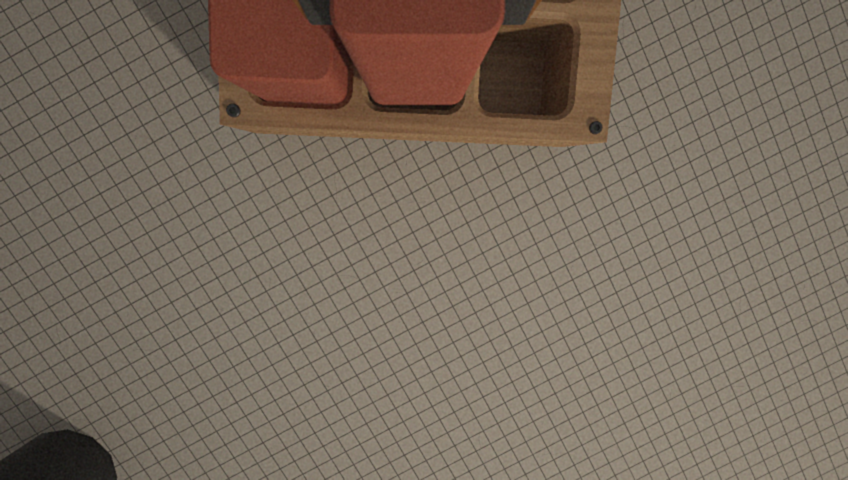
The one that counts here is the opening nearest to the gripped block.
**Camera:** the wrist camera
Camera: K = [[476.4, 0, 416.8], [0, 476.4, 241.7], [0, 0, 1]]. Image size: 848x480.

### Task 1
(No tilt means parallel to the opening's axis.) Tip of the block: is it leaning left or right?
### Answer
Right.
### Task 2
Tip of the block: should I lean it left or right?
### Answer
Left.
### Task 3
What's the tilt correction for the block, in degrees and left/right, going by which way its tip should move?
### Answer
3° left
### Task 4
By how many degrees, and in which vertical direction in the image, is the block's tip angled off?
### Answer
2° down
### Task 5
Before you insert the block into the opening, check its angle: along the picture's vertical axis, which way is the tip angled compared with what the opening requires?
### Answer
Down
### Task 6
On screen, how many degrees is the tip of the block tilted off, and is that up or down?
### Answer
2°, down
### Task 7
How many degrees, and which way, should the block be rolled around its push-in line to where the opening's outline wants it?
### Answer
2° clockwise.
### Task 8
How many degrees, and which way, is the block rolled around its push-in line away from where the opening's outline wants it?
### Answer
2° counterclockwise.
